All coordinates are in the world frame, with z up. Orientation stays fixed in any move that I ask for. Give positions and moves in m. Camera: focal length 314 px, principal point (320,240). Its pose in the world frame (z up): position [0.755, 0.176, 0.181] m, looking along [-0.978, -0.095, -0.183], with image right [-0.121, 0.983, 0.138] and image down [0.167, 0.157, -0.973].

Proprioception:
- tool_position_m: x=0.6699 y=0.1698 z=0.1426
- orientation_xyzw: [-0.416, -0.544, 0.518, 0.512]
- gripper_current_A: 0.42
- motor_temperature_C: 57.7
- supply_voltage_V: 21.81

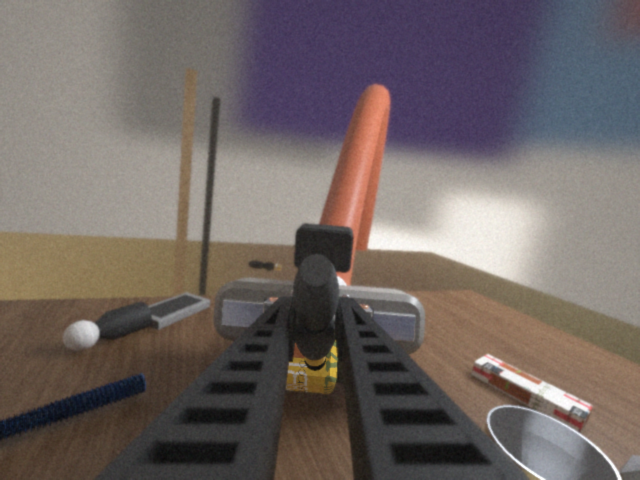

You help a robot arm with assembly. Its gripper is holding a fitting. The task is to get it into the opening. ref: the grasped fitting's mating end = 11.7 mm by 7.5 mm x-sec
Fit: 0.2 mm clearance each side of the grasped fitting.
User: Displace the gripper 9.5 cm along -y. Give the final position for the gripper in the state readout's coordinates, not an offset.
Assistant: x=0.6699 y=0.0748 z=0.1426
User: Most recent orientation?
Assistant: [-0.416, -0.544, 0.518, 0.512]
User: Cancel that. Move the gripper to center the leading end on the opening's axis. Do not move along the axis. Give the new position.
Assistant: x=0.6699 y=0.1699 z=0.1426
